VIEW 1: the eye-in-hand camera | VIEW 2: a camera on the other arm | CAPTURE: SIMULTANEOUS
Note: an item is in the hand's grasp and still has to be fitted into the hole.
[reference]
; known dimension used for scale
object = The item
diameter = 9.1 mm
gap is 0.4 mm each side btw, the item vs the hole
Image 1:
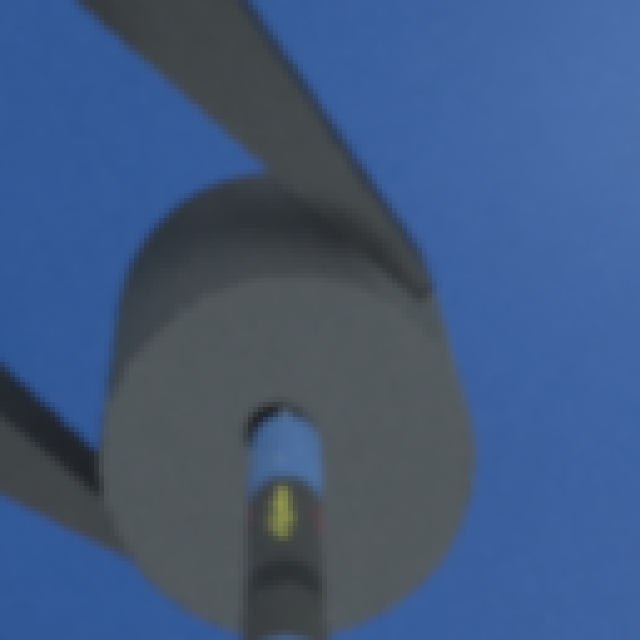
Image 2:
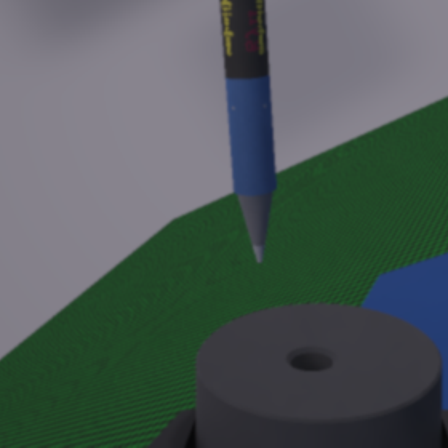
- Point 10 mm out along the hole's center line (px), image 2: (311, 315)
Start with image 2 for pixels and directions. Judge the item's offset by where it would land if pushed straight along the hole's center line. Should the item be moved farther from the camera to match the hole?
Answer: Yes
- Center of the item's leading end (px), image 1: (285, 412)
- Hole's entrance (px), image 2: (311, 358)
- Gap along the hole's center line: 2.60 cm
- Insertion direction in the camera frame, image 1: [-0.01, -0.11, 0.99]
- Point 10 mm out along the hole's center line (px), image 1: (280, 466)
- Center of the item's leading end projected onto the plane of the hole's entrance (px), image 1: (280, 342)
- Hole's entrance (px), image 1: (278, 438)
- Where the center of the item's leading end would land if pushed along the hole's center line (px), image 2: (260, 380)
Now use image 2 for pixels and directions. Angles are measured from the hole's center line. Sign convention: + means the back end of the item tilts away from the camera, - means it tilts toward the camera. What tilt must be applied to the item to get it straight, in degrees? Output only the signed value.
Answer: +5
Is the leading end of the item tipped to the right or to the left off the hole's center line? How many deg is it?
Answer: Right, 3°
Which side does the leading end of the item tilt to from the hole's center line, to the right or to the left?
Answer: Right
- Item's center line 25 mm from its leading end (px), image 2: (252, 147)
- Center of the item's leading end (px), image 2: (260, 261)
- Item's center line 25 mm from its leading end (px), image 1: (285, 471)
